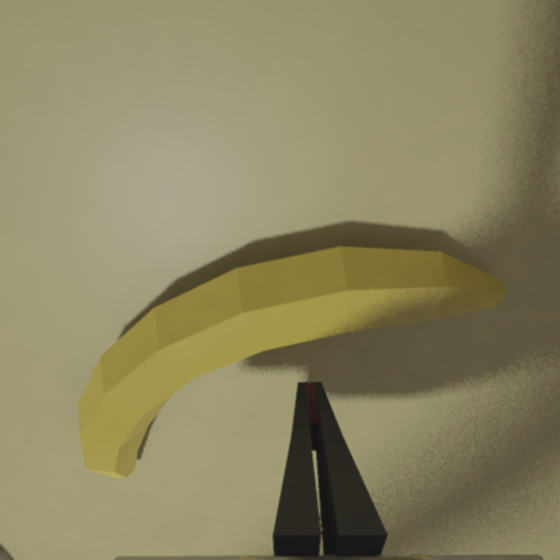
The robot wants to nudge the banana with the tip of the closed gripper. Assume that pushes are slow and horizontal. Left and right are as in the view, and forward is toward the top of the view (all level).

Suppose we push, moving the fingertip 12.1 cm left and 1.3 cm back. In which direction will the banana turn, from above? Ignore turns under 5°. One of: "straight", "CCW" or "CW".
CW

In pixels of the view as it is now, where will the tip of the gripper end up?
[13, 417]

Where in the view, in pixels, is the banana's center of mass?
[210, 356]

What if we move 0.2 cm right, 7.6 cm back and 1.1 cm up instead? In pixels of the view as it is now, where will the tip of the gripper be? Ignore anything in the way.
[306, 521]

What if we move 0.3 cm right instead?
[316, 395]

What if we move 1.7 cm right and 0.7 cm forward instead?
[354, 383]
